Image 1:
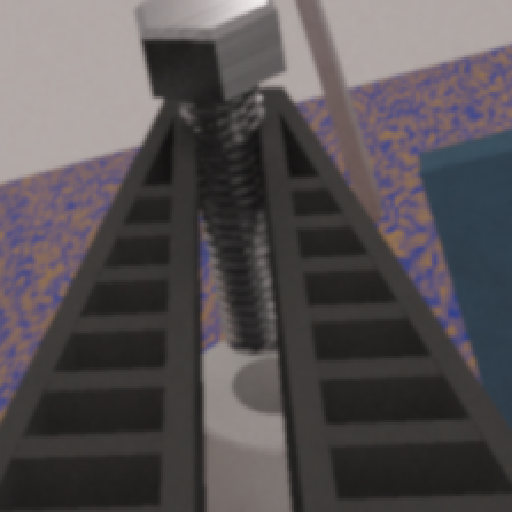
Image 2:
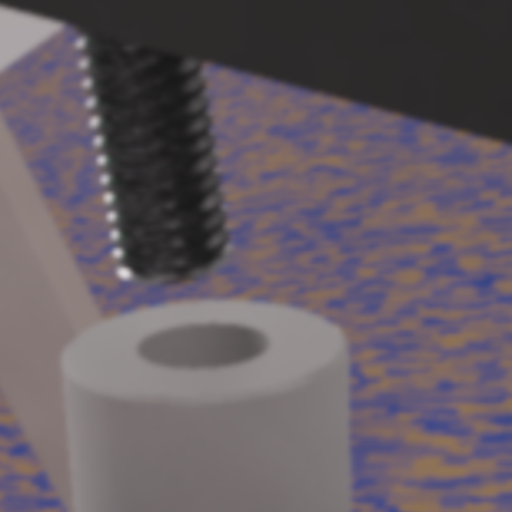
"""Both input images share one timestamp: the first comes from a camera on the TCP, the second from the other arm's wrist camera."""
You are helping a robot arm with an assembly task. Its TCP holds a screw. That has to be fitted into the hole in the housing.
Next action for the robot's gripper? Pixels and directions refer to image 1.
Tilt the screw's back end 6 degrees right and 2 degrees to the near side, pivoting on its leading end. Shift the screw 1.1 mm right and 1.2 mm to the near side. Then slide it straight in.
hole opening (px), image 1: (275, 384)
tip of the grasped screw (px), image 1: (262, 334)
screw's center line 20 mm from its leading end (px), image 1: (232, 167)
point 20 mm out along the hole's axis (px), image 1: (267, 226)
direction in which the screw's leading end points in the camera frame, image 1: [0.19, 0.88, 0.44]
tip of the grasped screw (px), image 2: (175, 263)
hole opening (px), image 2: (203, 345)
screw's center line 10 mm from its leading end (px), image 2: (151, 116)
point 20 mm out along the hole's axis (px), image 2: (187, 44)
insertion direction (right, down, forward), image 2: [0.07, 0.89, 0.44]
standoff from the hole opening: 5.9 mm
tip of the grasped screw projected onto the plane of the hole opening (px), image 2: (180, 347)
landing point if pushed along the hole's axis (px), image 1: (264, 377)
